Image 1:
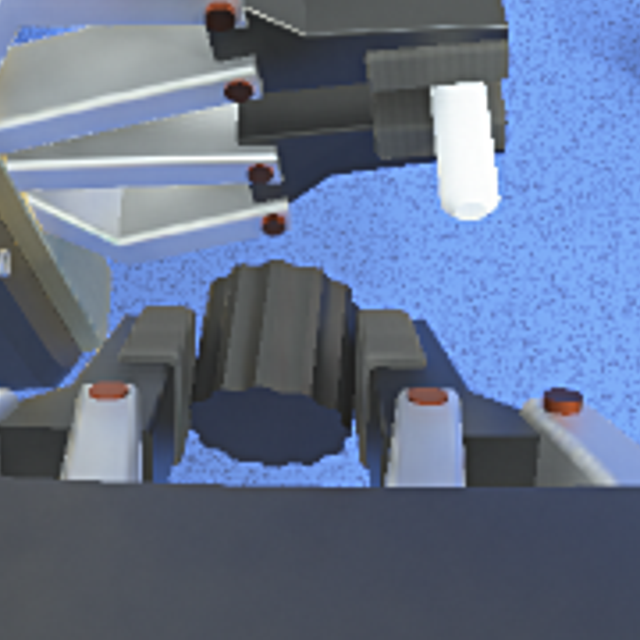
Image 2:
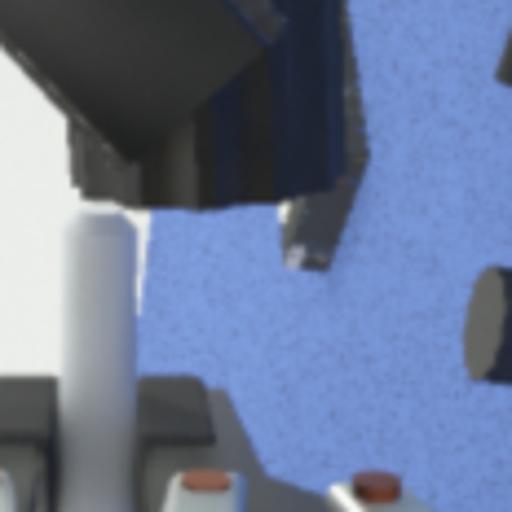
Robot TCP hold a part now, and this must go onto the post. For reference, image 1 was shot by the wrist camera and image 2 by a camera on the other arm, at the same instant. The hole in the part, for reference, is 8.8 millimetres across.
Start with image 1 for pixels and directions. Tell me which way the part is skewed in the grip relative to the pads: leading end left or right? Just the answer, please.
Right
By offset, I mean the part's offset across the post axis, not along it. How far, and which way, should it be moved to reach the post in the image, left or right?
28.0 mm right
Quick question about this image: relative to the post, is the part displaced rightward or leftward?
It's displaced leftward.
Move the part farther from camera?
No
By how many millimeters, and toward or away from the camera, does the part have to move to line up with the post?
11.2 mm toward the camera.
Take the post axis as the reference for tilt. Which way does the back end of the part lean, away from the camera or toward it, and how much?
Toward the camera, 4 degrees.
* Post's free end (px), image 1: [470, 211]
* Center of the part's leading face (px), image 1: [282, 307]
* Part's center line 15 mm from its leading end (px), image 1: [272, 393]
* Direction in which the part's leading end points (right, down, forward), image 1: [0.10, -0.82, 0.57]
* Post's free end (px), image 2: [98, 210]
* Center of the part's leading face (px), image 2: [208, 178]
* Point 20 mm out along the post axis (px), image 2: [99, 23]
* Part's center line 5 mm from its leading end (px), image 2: [205, 120]
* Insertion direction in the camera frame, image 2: [-0.01, 0.95, 0.30]
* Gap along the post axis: 8.2 mm
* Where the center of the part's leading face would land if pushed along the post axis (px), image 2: [206, 271]
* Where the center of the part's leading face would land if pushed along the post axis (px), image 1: [283, 261]
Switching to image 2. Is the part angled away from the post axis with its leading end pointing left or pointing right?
Right
